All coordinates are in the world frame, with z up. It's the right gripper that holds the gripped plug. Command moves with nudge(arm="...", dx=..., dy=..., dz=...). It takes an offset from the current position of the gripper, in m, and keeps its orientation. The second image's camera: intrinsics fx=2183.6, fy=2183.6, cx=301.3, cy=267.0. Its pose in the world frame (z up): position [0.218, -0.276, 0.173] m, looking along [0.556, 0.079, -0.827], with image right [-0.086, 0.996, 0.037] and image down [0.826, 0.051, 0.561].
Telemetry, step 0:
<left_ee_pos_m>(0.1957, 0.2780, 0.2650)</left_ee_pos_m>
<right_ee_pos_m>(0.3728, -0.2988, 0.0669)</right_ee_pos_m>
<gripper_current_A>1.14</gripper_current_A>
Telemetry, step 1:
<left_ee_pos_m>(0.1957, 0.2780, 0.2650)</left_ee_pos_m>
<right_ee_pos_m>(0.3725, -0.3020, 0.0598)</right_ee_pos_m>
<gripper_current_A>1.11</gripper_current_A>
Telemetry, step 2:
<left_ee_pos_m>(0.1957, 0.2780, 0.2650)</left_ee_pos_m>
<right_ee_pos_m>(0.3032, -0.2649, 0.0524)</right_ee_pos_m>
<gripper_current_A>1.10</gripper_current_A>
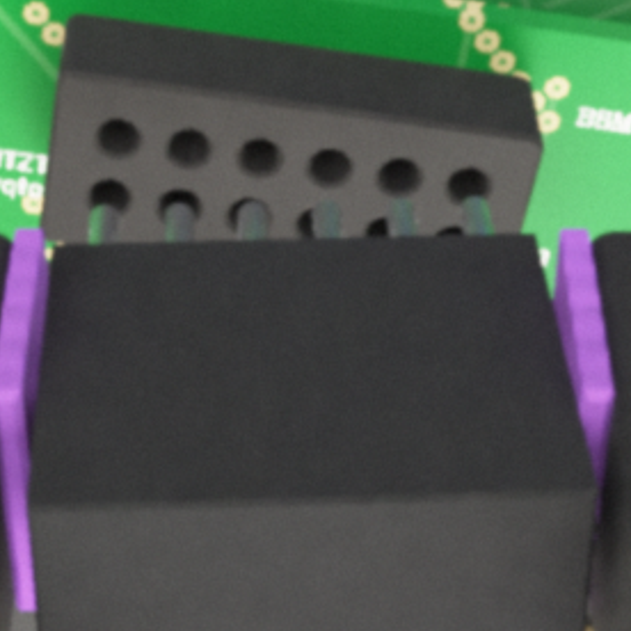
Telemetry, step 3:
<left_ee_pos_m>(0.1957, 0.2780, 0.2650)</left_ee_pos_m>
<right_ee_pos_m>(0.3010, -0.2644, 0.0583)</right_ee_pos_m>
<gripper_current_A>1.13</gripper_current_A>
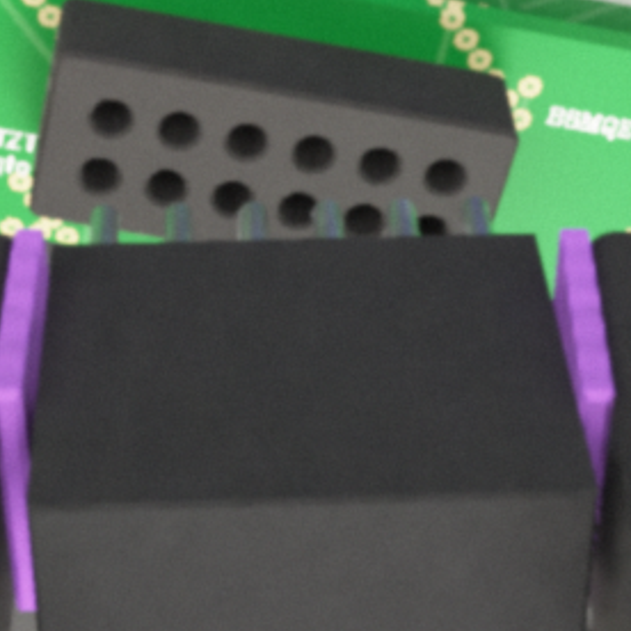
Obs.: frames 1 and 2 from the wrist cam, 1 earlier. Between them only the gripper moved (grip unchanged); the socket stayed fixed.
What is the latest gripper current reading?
1.13 A
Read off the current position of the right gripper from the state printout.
(0.3010, -0.2644, 0.0583)
